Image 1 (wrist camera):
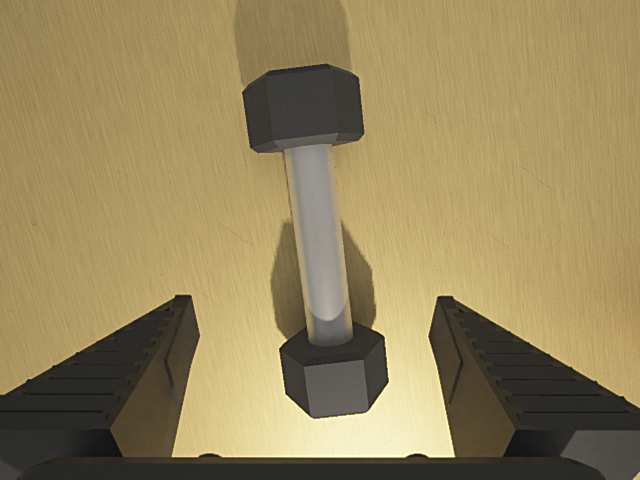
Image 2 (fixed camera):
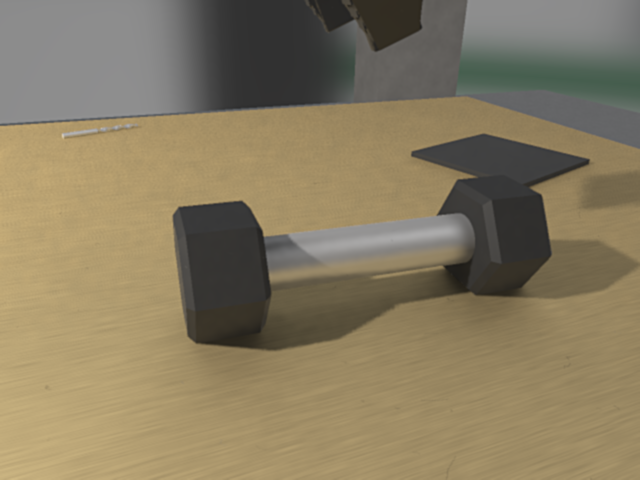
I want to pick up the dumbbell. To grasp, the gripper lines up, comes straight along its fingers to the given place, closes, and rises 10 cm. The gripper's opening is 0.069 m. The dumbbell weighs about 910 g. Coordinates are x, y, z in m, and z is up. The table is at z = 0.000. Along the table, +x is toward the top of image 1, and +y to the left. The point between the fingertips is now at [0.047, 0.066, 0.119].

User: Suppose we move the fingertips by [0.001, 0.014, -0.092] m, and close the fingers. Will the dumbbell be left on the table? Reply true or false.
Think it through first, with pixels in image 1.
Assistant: Open fingertips: [221, 252] and [355, 253]
Their height above the table: 0.026 m
Way in: clear.
The fingers overlap it by 0.014 m from their tips.
Width at the pads: 0.023 m
Once gripped, the pads press on it head-on.
Weight: about 910 g
Center of mass: [319, 245]
The pads can hold that.
Answer: false

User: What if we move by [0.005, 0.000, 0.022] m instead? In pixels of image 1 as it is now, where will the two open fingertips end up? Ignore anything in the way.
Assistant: [169, 326] and [458, 327]

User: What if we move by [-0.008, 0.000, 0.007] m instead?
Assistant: [190, 350] and [437, 351]
